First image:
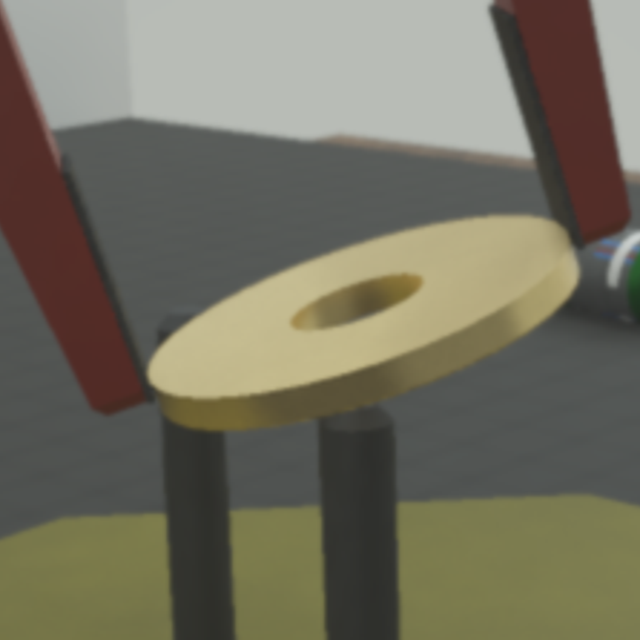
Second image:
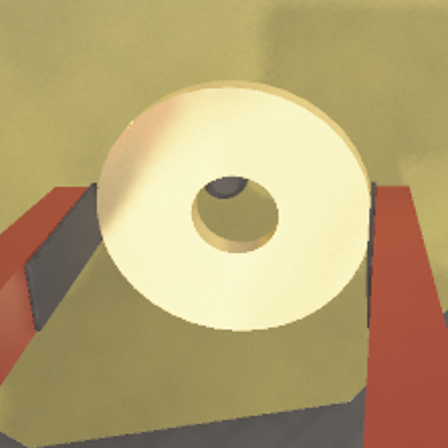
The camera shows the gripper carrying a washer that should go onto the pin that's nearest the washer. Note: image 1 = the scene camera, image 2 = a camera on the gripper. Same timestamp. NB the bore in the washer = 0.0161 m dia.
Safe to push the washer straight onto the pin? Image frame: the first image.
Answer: No. Swing the washer's back end 16° right and 3° away from the camera, pivoting on its leading end. Then slide it straight on.
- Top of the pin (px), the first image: (355, 403)
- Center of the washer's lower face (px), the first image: (368, 334)
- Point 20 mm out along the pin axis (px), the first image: (350, 234)
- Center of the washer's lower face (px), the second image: (239, 204)
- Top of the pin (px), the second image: (226, 182)
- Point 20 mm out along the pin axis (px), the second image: (236, 231)
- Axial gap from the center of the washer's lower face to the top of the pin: 8 mm
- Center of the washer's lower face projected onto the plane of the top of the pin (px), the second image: (234, 185)
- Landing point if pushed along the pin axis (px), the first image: (370, 404)

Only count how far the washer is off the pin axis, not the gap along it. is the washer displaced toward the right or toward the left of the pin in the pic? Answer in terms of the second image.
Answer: toward the right

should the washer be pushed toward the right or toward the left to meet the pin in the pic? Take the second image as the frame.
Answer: toward the left
